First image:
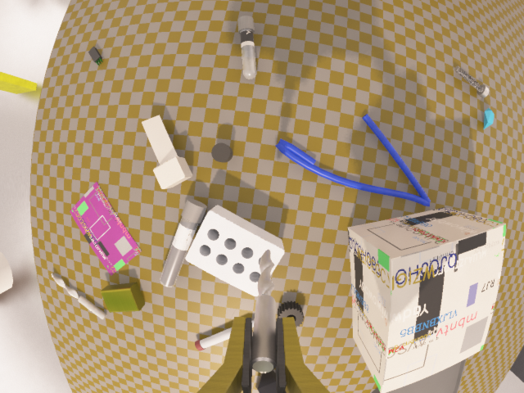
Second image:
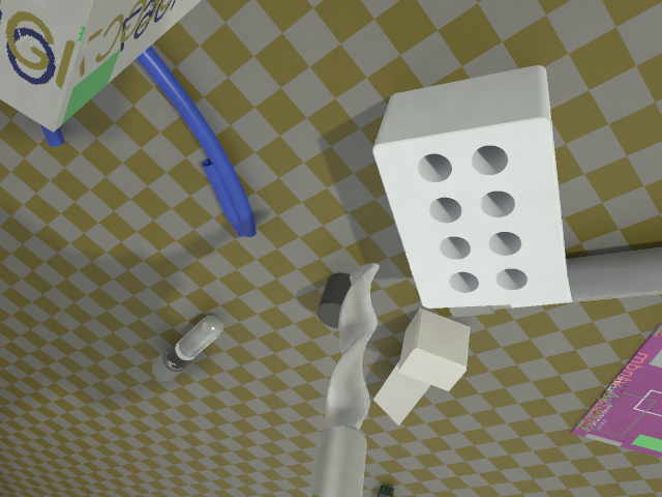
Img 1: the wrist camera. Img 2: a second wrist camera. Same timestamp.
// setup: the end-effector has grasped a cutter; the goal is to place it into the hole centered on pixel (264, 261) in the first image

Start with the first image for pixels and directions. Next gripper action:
Tilt the cutter's back end 8 deg toward the camera, pivoting on its leading end. Move the cutter 2.4 mm left and 17.2 mm away from the camera. Then guide it straight in.
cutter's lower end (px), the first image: (267, 255)
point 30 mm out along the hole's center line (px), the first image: (264, 277)
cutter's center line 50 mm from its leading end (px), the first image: (265, 302)
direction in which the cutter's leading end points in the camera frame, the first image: [0.02, -0.27, 0.96]
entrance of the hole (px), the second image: (434, 168)
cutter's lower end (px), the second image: (364, 272)
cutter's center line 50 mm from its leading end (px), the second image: (342, 440)
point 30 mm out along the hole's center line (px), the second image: (421, 236)
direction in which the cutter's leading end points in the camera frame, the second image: [0.13, -0.61, 0.78]
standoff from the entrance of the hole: 34.3 mm
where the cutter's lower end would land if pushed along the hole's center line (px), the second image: (386, 193)
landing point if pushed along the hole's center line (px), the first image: (267, 241)

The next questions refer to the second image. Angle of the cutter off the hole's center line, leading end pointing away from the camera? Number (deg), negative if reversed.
5

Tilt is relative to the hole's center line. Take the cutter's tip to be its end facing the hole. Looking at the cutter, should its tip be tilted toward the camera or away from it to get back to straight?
toward

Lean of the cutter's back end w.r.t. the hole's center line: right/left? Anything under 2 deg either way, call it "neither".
right
